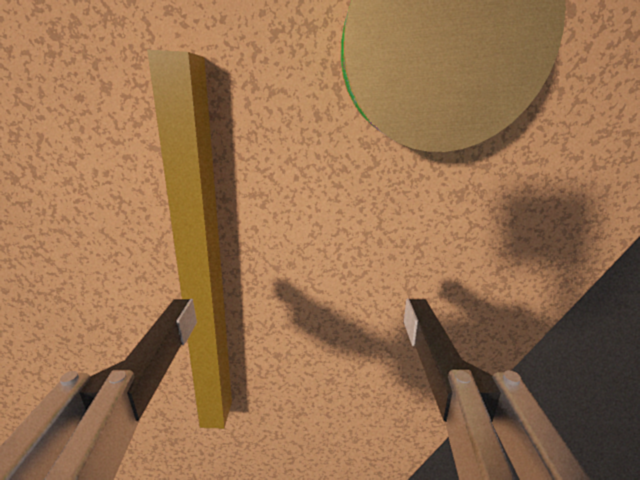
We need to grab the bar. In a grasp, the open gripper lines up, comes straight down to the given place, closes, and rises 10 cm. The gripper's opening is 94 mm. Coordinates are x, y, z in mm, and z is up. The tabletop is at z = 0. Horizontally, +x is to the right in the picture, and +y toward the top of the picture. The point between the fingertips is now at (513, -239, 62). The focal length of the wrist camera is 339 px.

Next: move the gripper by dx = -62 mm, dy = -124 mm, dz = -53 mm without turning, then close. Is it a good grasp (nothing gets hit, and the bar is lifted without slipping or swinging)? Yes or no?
Yes
